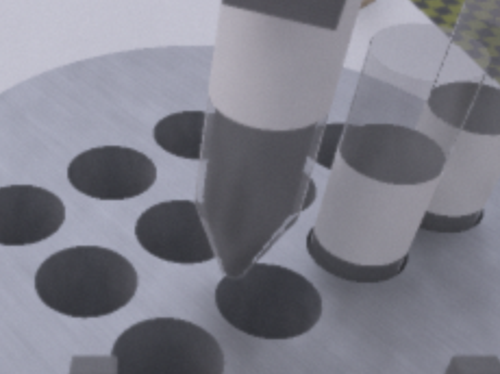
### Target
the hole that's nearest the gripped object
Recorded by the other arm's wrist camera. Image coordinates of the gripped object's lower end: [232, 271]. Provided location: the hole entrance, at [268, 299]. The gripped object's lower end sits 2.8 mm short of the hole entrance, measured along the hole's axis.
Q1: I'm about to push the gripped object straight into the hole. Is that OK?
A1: No. Shift the gripped object 10.4 mm right and 5.0 mm toward the camera. Then guide it straight in.
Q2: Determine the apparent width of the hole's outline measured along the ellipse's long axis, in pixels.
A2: 108 px
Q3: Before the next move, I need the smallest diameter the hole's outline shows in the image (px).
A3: 74 px
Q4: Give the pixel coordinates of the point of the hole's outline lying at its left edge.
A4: [215, 289]
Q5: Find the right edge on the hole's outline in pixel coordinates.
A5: [322, 310]
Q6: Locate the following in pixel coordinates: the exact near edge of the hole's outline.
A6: [260, 338]
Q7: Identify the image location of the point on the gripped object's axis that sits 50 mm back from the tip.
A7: [270, 93]
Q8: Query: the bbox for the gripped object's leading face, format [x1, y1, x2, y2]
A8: [220, 262, 244, 279]
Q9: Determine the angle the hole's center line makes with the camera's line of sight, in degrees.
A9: 46 degrees
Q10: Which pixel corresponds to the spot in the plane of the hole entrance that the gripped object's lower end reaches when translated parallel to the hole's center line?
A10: [231, 278]
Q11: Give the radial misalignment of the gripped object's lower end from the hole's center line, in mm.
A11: 11.6 mm
